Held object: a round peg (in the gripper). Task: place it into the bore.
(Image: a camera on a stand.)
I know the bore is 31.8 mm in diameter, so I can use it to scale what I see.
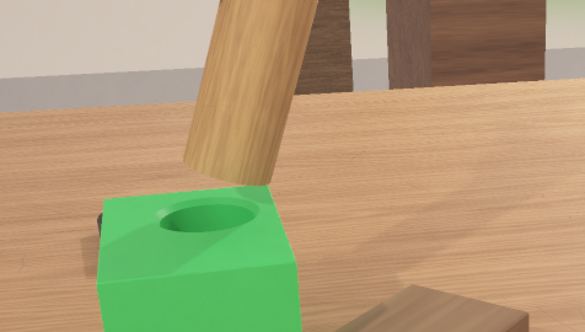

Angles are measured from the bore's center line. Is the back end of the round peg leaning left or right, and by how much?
Right, 19°
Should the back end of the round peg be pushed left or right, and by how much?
Left, 19°
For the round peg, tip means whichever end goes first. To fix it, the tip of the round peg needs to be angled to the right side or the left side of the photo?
It needs to be angled to the right side.
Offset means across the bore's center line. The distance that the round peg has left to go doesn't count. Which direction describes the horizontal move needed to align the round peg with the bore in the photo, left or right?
Left
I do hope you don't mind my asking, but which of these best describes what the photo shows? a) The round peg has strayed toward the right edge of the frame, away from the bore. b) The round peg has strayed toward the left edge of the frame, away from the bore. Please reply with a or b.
a
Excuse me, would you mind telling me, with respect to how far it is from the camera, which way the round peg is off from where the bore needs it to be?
Too far from the camera
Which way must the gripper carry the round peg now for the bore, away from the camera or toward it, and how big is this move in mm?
Toward the camera, 2.0 mm.
